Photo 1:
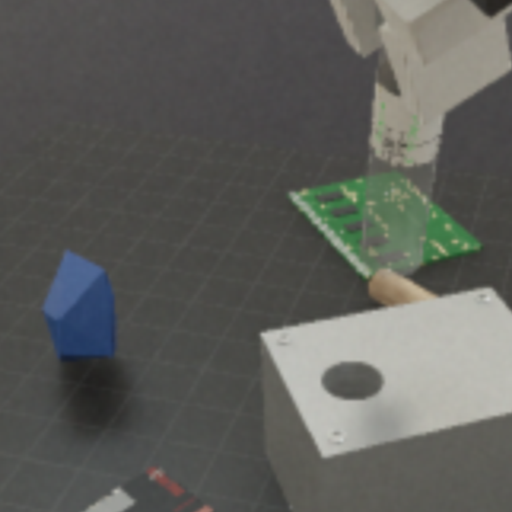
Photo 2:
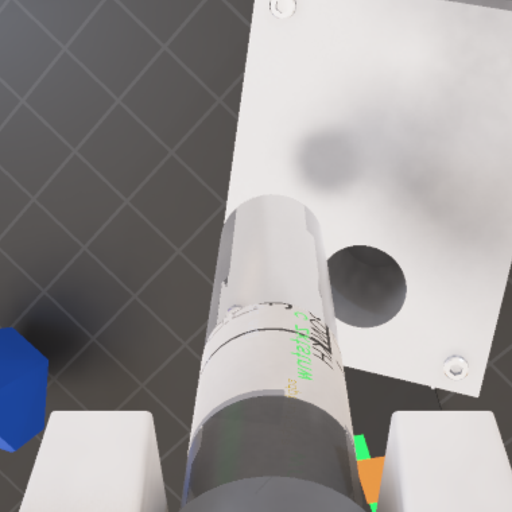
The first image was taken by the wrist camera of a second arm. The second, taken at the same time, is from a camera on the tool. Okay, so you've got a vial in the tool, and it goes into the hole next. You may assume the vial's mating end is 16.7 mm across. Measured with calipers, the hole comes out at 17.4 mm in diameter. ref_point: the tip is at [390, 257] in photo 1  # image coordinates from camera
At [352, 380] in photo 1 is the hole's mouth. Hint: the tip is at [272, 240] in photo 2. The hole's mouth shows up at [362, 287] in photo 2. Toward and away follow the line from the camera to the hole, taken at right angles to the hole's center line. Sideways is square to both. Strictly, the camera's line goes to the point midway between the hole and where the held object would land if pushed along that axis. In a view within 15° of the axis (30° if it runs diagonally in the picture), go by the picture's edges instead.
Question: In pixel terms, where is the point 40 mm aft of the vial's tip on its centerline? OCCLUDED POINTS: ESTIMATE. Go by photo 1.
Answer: [405, 139]
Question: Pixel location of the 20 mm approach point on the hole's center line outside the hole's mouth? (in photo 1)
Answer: [353, 320]
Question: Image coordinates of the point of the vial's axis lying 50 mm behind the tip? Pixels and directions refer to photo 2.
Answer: [272, 423]
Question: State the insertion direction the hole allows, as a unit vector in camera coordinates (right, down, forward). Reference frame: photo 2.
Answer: [0.21, -0.25, 0.94]
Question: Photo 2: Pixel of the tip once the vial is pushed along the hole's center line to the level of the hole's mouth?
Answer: [301, 195]
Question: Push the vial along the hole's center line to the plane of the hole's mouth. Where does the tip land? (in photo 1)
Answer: [386, 338]
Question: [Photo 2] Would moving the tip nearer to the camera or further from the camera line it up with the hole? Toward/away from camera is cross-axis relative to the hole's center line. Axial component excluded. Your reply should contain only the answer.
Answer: further
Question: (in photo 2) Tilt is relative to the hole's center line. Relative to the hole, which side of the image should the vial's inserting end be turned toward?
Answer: Right
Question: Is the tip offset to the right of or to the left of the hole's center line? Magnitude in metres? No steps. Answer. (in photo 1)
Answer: right, 0.0092 m
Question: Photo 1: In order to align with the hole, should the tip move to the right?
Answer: no
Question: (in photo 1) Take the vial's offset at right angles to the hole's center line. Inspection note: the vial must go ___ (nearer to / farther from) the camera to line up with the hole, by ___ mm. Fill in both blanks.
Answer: Nearer to, 19.7 mm
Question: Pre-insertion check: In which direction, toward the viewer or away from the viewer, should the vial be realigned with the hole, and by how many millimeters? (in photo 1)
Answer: Toward the viewer, 19.7 mm
